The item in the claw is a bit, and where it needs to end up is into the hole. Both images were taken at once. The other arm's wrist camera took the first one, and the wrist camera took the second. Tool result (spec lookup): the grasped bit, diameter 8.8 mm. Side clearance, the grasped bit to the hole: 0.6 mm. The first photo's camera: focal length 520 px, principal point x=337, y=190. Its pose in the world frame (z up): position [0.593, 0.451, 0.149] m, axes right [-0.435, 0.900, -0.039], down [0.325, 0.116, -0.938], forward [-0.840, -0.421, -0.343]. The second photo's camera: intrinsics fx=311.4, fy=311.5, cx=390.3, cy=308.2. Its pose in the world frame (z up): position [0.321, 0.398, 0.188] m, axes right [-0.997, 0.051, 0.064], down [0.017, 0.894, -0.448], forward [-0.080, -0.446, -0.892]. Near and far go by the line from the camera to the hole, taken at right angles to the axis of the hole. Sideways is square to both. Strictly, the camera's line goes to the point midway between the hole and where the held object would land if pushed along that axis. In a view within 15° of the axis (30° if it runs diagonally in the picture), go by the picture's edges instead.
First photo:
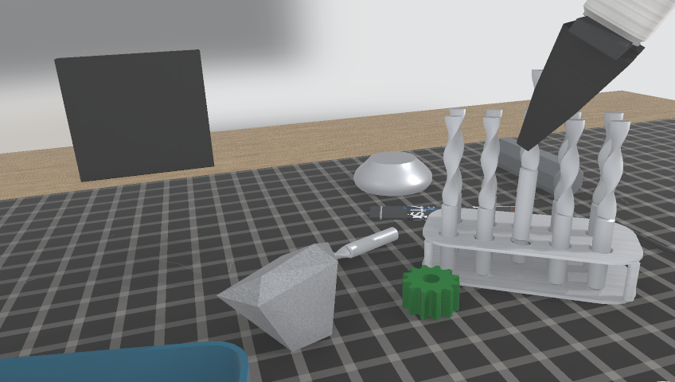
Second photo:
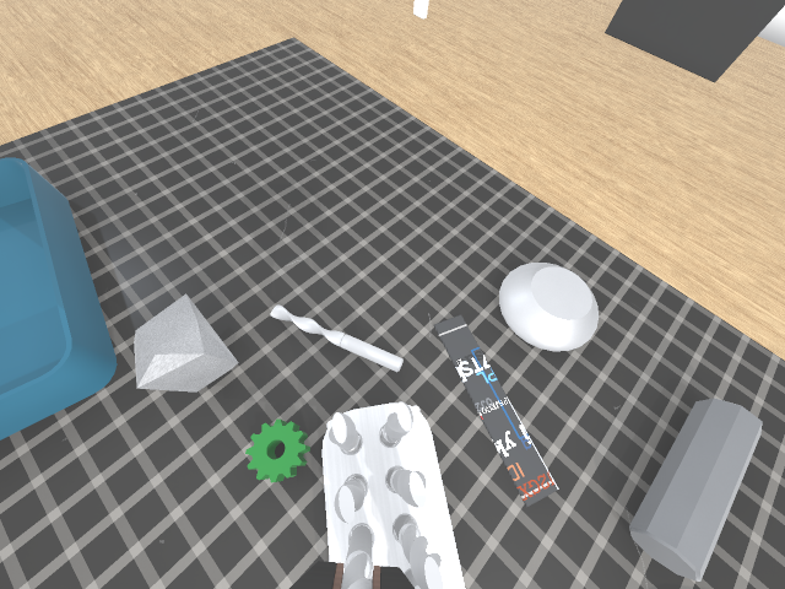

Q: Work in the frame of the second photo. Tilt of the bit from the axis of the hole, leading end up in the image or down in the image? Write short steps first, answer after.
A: Leading end at x=361, y=537
50 mm back along its center line: x=357, y=580
If it were straight, that would be at x=357, y=573
The difference has a component of 7.1 px down in the image
At about 4.55 px/mm, that's 7.1 / 4.55 = 1.6 mm
Its tail end leans asin(1.6 / 50) = 2° that way, so its leading end points up in the image
Final answer: Up
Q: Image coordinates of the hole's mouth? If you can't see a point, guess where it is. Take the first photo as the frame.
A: x=521, y=240
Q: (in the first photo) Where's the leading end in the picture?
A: x=520, y=238
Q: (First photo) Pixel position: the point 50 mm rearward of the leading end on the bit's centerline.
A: x=531, y=148
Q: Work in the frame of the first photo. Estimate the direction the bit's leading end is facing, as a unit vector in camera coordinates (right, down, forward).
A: [0.01, 0.93, 0.36]
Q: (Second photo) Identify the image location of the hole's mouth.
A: x=361, y=538
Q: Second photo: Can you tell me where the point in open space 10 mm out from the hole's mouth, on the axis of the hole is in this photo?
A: x=360, y=544
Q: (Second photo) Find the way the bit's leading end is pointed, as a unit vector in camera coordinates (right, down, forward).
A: [-0.06, 0.42, 0.91]
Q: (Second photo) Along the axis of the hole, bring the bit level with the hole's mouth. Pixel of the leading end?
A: x=361, y=536
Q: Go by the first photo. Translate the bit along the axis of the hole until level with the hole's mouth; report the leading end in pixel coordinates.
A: x=520, y=240
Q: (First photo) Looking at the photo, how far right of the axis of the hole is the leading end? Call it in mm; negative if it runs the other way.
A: -0.7
